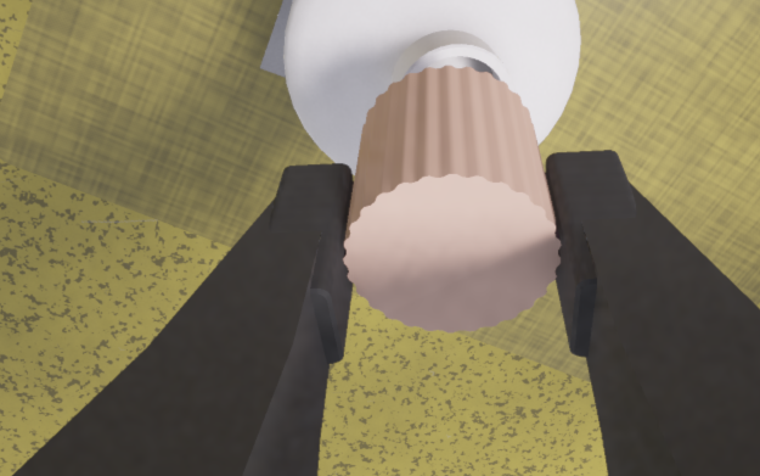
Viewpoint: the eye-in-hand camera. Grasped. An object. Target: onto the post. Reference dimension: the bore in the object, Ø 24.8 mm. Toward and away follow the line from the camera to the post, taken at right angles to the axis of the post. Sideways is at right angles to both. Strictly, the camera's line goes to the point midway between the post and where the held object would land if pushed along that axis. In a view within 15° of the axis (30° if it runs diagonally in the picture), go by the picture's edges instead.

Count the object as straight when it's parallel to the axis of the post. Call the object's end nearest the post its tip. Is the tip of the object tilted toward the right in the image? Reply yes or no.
yes
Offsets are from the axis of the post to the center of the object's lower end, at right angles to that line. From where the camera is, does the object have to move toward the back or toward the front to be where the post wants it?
front
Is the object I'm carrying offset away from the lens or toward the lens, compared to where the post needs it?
It's offset away from the lens.
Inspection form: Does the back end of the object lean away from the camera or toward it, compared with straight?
The back end leans 6° away from the camera.
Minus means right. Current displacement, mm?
4 mm
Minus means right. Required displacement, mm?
-4 mm
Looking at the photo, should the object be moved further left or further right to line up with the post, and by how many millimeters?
Further right, 4 mm
